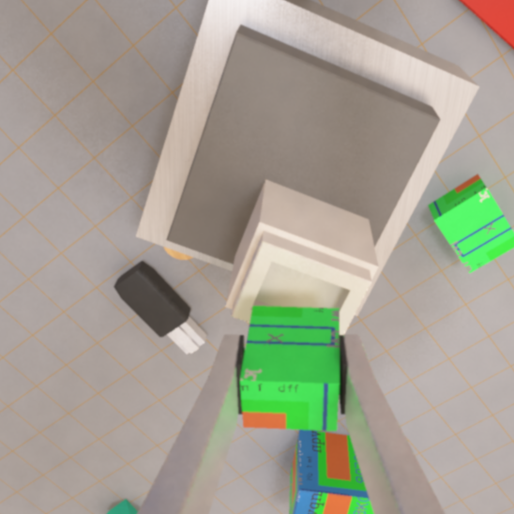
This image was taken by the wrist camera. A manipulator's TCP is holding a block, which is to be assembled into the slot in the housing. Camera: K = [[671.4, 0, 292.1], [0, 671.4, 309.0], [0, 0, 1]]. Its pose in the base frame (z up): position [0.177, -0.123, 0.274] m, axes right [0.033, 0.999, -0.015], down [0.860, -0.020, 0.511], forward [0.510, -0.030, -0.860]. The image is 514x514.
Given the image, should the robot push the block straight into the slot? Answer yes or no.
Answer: No. Swing the block's back end 2° to the right and 7° toward the viewer, pivoting on its leading end. Twist it 22° clockwise, as seen from its back end. Move the block 1 mm to the right and 3 mm toward the viewer. Then guide it straight in.

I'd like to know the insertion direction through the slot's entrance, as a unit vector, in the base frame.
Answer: [0.00, 0.00, -1.00]

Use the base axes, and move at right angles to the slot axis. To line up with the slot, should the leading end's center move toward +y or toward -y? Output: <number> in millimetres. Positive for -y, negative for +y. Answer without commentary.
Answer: -1

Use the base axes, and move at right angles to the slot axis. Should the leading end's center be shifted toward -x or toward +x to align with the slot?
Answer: -x

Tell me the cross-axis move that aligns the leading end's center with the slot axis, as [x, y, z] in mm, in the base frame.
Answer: [-2.5, 1.2, 0.0]
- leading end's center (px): [295, 330]
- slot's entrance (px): [300, 300]
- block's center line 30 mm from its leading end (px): [289, 405]
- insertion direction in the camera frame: [0.02, -0.51, 0.86]
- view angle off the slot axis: 30°
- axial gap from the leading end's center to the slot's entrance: 13 mm
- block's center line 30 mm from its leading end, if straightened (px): [294, 395]
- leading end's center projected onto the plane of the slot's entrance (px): [296, 307]
